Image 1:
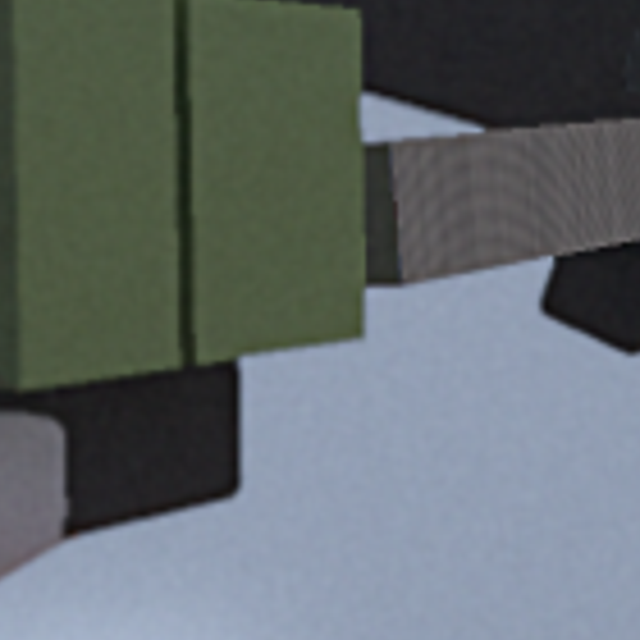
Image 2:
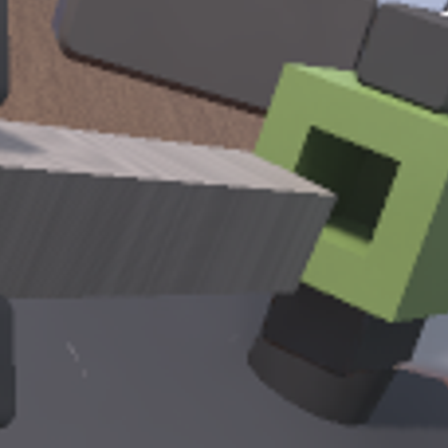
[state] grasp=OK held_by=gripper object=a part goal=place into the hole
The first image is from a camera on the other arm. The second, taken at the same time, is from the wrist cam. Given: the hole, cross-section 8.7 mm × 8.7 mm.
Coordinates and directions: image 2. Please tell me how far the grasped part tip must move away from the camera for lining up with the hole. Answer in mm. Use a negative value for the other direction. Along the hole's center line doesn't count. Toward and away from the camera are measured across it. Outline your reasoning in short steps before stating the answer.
Tip at [271, 221], hole at [337, 190]
Gap along the axis ≈ 11.6 mm
Pushed straight in, it lands at [330, 218]
Its miss has a component of 7.9 px farther from the camera
Scale that way ≈ 11.09 px/mm
Offset = 7.9 / 11.09 = 0.7 mm
So: -0.7
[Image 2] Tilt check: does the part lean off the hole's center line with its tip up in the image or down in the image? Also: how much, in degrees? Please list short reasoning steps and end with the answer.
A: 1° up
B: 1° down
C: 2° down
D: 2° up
Tip at [271, 221]
30 mm back along its center line: [86, 211]
If it were straight, that would be at [78, 229]
The difference has a component of 17.5 px up in the image
At about 15.04 px/mm, that's 17.5 / 15.04 = 1.2 mm
Its back end leans asin(1.2 / 30) = 2° that way, so its tip points down in the image
So: C
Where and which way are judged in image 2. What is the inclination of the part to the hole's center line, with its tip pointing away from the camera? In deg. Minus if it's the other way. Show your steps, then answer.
Tip at [271, 221]
30 mm back along its center line: [86, 211]
If it were straight, that would be at [78, 229]
The difference has a component of 8.6 px closer to the camera
At about 12.95 px/mm, that's 8.6 / 12.95 = 0.7 mm
Its back end leans asin(0.7 / 30) = 1° that way, so its tip points farther from the camera
So: 1
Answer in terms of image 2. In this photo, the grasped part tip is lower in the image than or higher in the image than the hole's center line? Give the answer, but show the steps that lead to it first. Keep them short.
Tip at [271, 221], hole at [337, 190]
Gap along the axis ≈ 11.6 mm
Pushed straight in, it lands at [330, 218]
Its miss has a component of 27.9 px down in the image
Scale that way ≈ 11.79 px/mm
Offset = 27.9 / 11.79 = 2.4 mm
So: lower
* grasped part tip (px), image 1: [332, 217]
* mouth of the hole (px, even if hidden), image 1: [225, 177]
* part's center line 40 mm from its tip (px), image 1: [606, 179]
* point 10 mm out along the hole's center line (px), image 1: [321, 175]
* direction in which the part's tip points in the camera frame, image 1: [-0.58, 0.04, -0.82]
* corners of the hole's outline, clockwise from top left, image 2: [310, 124], [401, 161], [365, 257], [276, 218]
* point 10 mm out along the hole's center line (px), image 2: [287, 191]
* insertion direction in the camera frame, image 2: [0.58, 0.02, 0.81]
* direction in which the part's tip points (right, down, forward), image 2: [0.57, 0.06, 0.82]
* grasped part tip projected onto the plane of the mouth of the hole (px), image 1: [221, 223]
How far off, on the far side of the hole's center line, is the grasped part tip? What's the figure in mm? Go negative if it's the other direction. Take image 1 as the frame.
0.3
